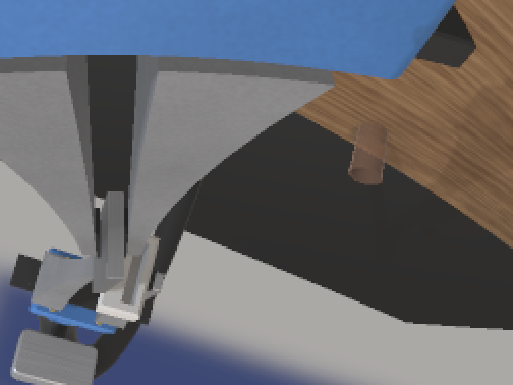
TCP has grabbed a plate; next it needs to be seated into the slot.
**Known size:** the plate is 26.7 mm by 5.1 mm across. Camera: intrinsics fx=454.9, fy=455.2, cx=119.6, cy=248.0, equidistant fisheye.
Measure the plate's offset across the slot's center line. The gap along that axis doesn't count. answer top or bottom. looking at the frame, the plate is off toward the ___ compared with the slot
top
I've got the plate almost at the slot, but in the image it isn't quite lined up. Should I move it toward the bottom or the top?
bottom
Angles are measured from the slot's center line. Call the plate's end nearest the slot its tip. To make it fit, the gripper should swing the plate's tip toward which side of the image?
Right
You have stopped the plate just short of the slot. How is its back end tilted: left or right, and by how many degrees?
Right, 3.3°
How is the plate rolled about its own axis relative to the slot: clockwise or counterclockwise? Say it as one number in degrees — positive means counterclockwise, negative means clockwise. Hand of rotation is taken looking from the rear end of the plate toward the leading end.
+14.6
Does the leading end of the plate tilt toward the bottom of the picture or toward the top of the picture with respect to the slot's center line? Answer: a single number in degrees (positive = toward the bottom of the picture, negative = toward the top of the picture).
-2.1
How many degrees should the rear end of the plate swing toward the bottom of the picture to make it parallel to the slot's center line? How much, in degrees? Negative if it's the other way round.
-2.1
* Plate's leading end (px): (99, 261)
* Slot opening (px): (135, 272)
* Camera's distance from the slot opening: 19.5 cm
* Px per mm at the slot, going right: 2.3
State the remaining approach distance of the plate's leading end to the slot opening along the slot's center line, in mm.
Unclear when looking along the axis: roughly 0 to 10 mm. A look from the side would settle it.
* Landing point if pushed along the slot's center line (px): (98, 263)
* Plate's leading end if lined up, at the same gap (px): (136, 271)
